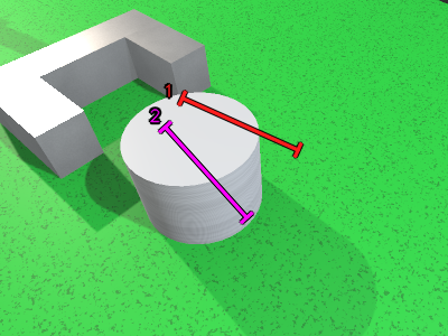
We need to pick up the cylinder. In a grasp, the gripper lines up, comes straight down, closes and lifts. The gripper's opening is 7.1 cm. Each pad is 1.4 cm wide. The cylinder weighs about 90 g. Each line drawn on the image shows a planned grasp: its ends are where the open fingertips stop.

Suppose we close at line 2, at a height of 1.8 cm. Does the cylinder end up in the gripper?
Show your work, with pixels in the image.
Open fingertips: [165, 127] and [246, 217]
Way in: clear.
The fingers overlap it by 2.2 cm from their tips.
Width at the pads: 5.5 cm
Once gripped, the pads press on it head-on.
Weight: about 90 g
Center of mass: [198, 167], 0.2 cm horizontally from the middle of where it's gripped
The pads can hold that.
Answer: Yes
